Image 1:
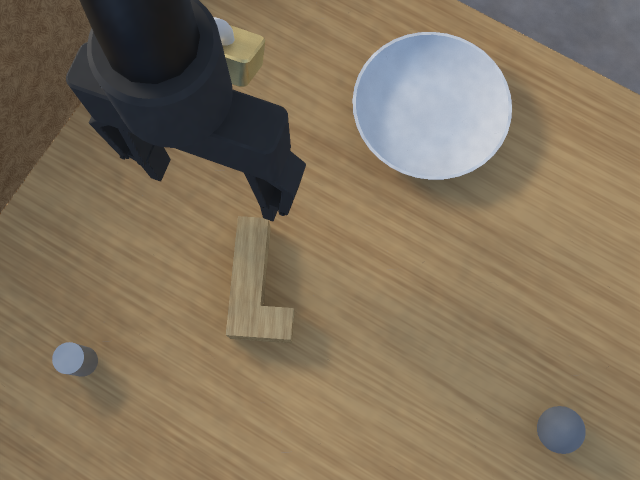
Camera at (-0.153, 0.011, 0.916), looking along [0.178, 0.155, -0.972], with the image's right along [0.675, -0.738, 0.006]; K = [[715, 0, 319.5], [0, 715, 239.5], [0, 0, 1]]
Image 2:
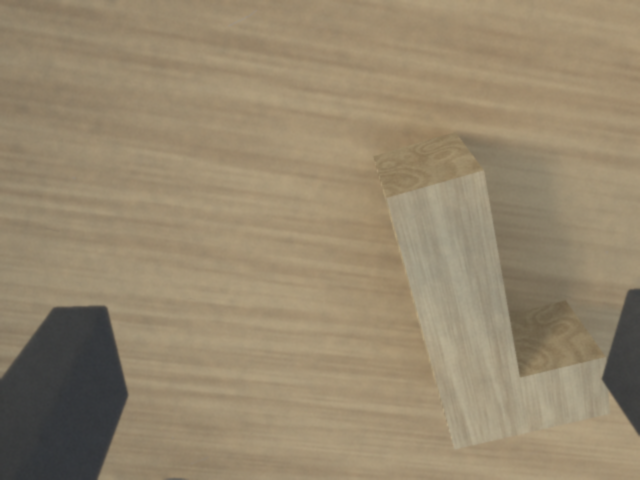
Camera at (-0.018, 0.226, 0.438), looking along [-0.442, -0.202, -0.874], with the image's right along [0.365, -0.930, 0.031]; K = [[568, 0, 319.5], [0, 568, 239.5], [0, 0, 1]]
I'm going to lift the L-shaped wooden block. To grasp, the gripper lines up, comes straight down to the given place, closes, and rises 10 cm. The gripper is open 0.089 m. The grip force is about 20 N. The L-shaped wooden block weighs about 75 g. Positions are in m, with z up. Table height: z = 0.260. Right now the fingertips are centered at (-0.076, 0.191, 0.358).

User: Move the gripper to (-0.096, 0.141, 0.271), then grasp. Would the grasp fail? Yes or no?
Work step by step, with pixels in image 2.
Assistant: Open fingertips: (322, 269) and (577, 261)
Their height above the table: 0.011 m
Way in: clear.
The fingers overlap it by 0.022 m from their tips.
Width at the pads: 0.033 m
Once gripped, the pads press on it head-on.
Weight: about 75 g
Center of mass: (475, 315), 0.021 m horizontally from the middle of where it's gripped
The pads can hold that.
Answer: No
